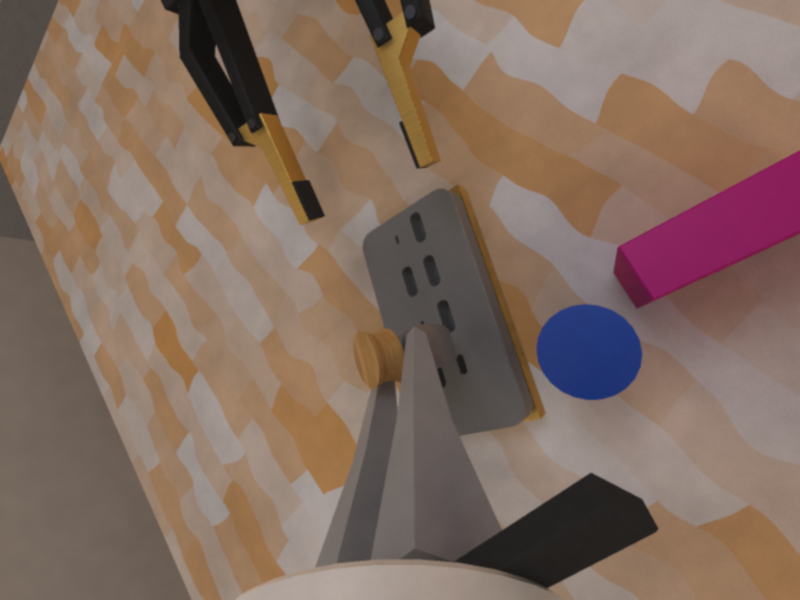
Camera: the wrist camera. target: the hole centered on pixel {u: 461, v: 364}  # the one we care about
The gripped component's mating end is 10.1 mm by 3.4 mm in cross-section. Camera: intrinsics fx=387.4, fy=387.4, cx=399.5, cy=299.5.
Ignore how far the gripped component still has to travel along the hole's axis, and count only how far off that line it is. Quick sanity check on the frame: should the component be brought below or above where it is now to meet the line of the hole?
Below

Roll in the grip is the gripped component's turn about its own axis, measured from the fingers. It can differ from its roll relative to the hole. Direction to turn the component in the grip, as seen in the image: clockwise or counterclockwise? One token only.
counterclockwise

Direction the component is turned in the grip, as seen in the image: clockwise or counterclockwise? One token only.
clockwise

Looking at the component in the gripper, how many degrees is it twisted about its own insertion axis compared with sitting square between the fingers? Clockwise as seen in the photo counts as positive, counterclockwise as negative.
23.0°
